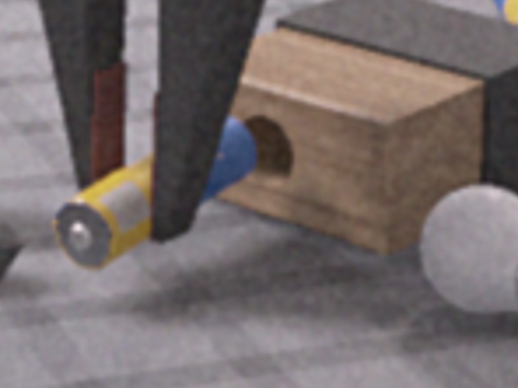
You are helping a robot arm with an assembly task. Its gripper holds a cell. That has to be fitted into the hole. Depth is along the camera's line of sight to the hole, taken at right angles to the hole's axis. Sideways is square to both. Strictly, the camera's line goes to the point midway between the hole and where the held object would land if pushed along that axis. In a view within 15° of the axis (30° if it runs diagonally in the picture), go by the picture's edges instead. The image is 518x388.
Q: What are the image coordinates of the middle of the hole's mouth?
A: (265,150)

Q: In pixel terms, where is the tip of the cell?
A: (228,146)

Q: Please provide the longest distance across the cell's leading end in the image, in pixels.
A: 70

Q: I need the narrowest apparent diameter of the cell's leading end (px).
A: 51

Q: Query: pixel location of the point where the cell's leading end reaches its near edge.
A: (252,136)

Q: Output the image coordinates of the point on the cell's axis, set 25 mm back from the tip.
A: (158,190)

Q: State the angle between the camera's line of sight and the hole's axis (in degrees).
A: 43

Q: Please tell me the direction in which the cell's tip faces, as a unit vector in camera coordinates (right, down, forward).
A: [0.64, -0.22, 0.74]

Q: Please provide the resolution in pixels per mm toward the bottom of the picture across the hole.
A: 4.8

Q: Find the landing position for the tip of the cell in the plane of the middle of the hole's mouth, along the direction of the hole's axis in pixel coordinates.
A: (258,134)

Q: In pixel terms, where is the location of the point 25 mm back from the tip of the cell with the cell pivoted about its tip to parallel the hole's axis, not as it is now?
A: (149,179)

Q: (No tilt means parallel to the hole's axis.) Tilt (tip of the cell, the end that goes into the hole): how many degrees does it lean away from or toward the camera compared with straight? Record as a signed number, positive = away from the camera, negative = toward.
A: 2°

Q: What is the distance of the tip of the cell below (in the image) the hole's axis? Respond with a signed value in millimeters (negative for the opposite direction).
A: -4

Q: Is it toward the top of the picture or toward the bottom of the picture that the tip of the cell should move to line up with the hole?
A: Down

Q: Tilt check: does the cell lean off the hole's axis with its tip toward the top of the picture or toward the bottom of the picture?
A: Up

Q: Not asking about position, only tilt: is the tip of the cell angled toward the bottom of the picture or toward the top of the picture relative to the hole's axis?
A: Up

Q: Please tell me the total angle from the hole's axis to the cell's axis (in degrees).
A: 7
